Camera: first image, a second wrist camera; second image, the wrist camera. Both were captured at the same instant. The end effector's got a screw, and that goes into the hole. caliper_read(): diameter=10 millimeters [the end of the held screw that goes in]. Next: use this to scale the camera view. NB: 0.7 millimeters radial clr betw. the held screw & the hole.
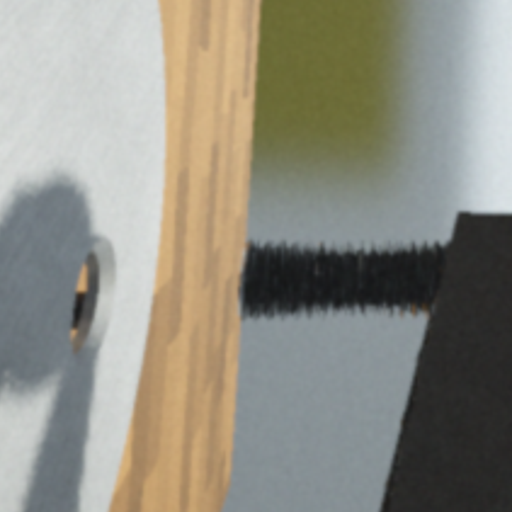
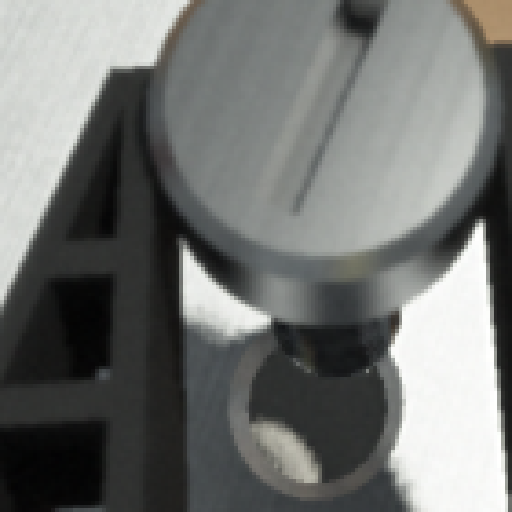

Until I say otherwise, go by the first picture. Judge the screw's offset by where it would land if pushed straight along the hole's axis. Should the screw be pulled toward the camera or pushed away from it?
pulled

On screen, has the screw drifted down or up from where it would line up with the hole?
Up
